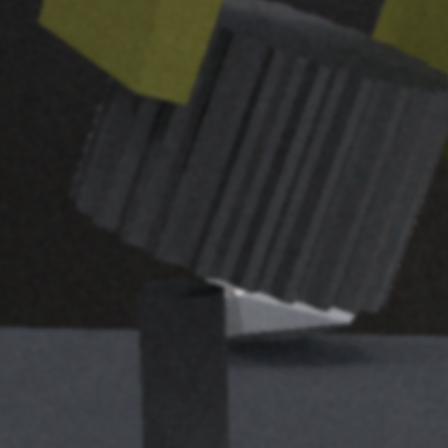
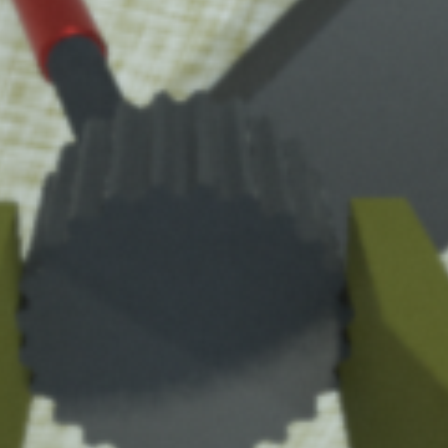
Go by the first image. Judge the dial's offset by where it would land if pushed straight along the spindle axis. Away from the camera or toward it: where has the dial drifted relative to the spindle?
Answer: Toward it
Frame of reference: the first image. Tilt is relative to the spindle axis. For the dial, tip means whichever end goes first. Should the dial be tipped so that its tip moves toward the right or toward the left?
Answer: Its tip should move toward the right.
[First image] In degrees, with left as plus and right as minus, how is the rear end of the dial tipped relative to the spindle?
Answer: -21°
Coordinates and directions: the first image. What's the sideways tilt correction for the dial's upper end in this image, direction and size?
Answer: Left, 21°
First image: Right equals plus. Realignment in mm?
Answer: -4.1 mm
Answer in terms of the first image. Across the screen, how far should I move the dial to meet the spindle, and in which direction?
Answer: 4.1 mm to the left
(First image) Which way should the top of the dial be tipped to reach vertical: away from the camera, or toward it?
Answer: away
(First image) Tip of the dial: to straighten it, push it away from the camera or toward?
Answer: Toward
